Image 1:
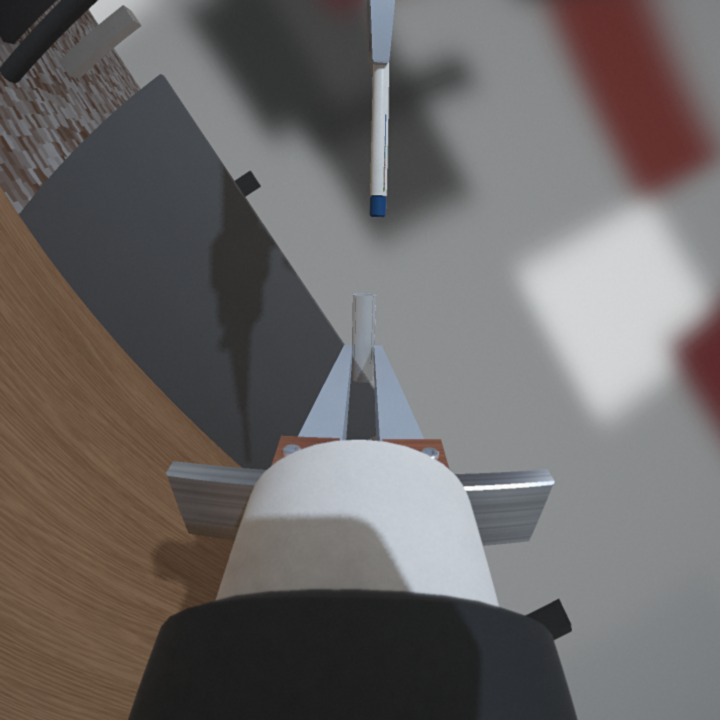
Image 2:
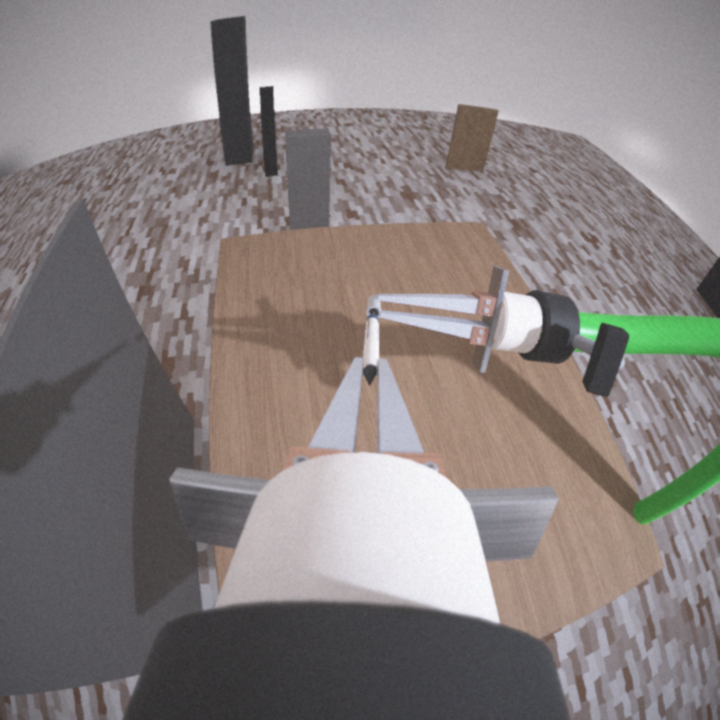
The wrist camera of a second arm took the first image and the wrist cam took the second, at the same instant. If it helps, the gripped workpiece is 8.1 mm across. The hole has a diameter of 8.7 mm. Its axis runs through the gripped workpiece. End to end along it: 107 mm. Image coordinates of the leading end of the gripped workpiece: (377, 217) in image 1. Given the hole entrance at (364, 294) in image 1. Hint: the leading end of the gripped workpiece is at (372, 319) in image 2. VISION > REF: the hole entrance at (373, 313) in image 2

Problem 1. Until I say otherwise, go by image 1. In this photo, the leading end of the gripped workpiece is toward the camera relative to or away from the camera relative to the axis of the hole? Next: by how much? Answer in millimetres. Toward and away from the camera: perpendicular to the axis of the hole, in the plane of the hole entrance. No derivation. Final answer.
away, 1.3 mm
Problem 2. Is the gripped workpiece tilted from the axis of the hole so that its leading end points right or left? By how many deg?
0°
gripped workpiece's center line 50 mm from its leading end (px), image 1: (379, 121)
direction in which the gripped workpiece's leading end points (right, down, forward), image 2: [0.04, -0.37, 0.93]
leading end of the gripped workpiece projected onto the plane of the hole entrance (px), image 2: (373, 306)
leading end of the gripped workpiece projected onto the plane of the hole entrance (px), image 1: (375, 294)
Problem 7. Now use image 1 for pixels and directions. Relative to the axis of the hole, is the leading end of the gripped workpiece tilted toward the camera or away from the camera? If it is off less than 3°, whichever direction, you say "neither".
neither
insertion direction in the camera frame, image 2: [0.04, -0.37, 0.93]
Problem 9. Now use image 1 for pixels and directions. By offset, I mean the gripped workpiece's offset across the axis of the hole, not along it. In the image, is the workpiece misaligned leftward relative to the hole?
No
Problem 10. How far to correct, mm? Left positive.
5.4 mm
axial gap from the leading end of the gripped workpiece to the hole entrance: 38.3 mm
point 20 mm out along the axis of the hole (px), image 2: (373, 319)
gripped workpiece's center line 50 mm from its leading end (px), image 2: (371, 342)
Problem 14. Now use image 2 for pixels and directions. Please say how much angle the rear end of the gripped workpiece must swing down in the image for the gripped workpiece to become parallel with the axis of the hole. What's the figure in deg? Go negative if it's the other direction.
0
